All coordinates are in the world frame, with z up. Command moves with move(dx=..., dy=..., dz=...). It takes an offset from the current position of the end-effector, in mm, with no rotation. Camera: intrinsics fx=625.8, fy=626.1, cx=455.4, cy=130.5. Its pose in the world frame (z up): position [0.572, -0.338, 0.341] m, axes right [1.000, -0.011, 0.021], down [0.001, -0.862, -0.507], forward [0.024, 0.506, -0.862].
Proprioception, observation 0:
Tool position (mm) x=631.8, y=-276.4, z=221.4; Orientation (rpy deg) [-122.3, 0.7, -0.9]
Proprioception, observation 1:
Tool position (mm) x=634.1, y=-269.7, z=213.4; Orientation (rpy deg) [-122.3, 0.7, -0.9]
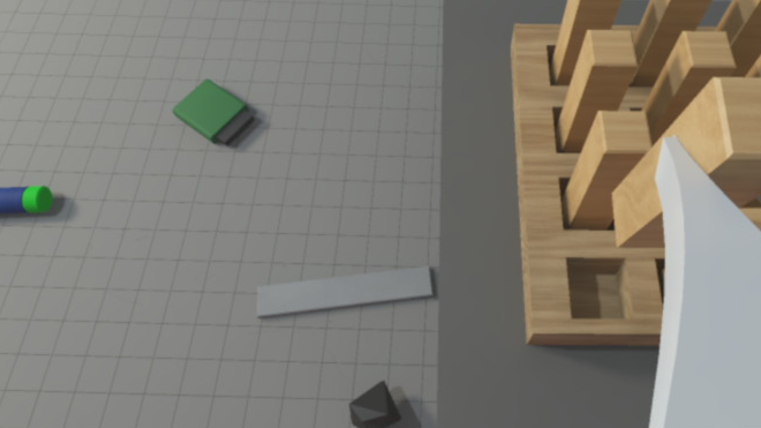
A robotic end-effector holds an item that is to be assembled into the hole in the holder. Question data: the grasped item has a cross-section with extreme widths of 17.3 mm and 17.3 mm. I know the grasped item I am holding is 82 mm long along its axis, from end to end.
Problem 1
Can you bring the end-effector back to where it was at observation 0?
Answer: move(dx=-2.3, dy=-6.7, dz=8.0)
